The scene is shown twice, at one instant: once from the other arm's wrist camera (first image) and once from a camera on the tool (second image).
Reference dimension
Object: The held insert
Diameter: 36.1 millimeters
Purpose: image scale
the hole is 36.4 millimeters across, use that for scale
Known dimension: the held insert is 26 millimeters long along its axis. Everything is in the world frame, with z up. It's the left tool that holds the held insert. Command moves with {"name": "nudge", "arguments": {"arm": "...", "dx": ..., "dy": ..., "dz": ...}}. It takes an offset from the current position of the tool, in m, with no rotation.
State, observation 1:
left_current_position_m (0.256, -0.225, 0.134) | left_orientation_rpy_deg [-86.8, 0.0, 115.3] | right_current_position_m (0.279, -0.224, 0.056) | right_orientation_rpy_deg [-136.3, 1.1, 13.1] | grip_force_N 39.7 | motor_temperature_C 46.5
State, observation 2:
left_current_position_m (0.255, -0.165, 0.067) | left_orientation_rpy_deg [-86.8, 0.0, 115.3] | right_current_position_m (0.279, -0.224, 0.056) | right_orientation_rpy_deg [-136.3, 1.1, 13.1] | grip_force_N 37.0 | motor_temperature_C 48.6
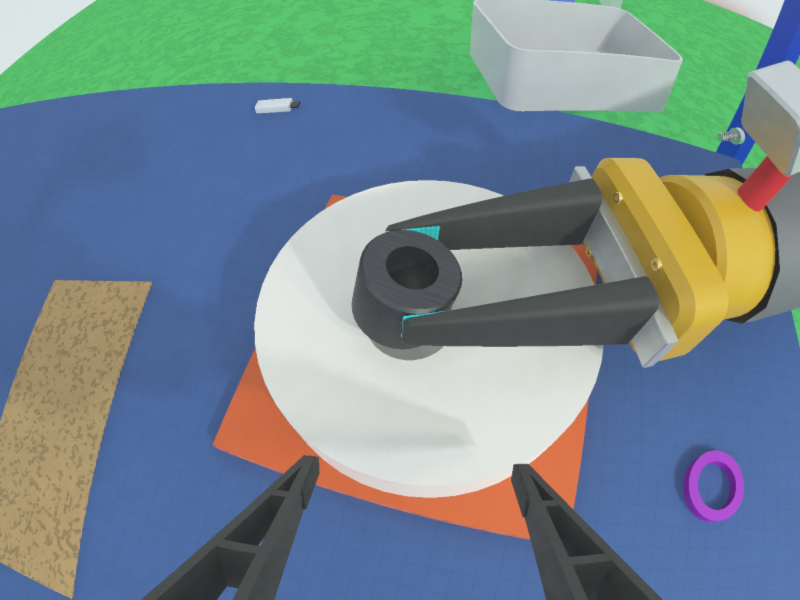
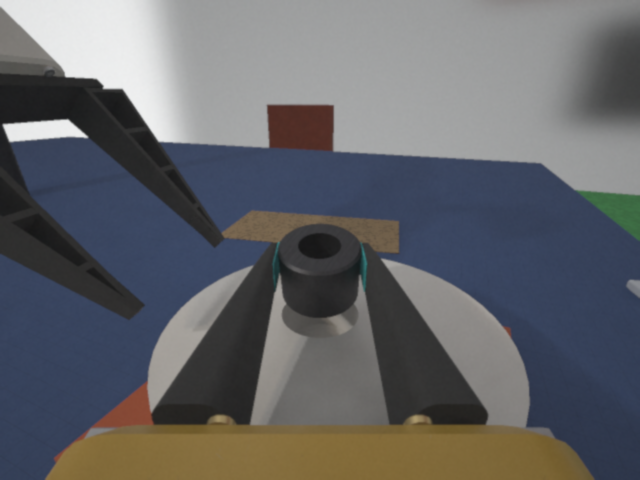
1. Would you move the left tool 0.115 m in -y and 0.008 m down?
{"name": "nudge", "arguments": {"arm": "left", "dx": 0.000, "dy": -0.115, "dz": -0.008}}

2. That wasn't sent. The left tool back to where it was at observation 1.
{"name": "nudge", "arguments": {"arm": "left", "dx": 0.001, "dy": -0.060, "dz": 0.067}}

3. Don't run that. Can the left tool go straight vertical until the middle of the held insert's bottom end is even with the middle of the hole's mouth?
{"name": "nudge", "arguments": {"arm": "left", "dx": 0.000, "dy": 0.000, "dz": -0.010}}
